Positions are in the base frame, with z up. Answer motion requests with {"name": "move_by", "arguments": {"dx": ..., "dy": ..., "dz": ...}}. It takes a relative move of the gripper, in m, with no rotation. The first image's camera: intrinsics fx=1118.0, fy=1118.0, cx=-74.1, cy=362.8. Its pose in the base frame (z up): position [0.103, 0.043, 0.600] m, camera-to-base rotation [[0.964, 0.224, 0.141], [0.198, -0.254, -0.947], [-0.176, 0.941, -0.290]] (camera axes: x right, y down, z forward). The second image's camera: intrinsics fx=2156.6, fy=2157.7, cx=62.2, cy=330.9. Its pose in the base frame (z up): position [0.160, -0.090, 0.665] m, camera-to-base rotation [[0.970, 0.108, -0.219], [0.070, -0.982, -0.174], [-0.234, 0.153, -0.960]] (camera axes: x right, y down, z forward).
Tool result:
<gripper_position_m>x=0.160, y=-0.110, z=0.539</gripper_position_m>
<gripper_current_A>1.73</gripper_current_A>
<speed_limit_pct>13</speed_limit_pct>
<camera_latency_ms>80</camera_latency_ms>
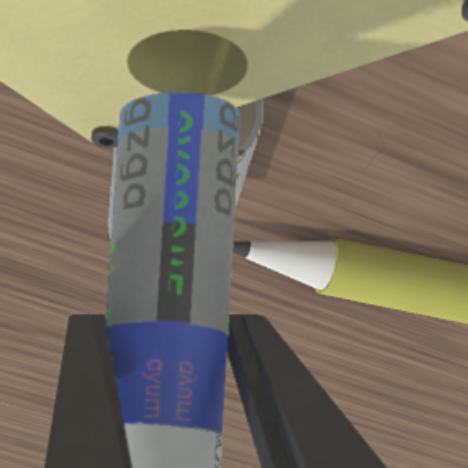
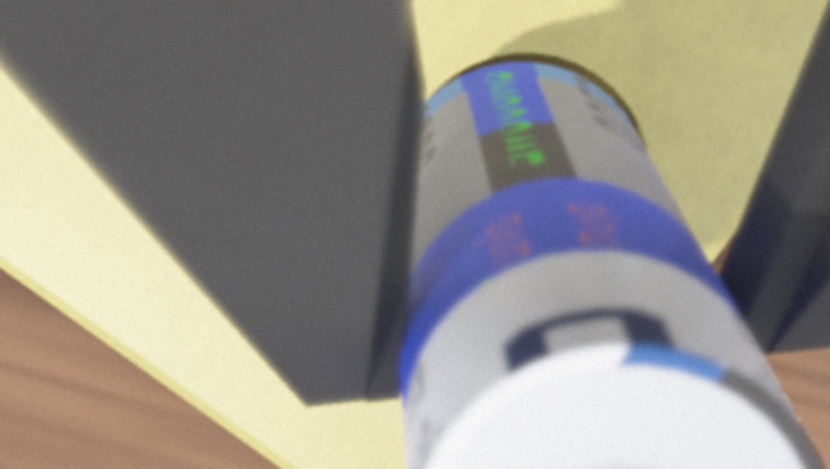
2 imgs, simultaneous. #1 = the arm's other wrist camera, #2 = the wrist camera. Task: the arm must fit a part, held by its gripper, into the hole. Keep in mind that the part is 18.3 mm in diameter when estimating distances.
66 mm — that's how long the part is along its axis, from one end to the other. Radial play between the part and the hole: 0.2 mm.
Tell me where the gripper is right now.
x=0.160, y=-0.110, z=0.539
